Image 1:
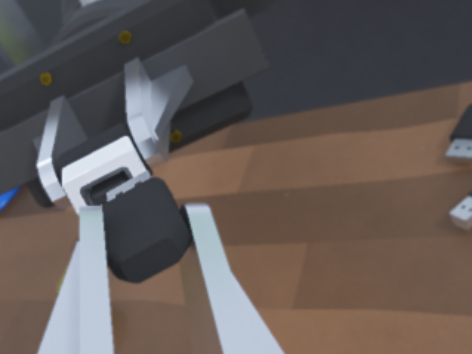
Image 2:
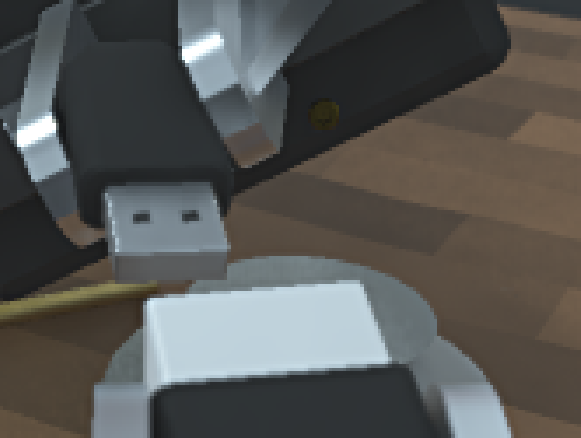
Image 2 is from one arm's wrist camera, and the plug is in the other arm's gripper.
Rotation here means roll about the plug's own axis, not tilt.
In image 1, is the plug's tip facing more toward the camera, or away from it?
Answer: Away

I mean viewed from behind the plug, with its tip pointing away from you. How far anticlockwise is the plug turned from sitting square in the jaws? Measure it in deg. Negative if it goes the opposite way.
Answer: 30

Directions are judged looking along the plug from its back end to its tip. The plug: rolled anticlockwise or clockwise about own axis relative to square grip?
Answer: Anticlockwise
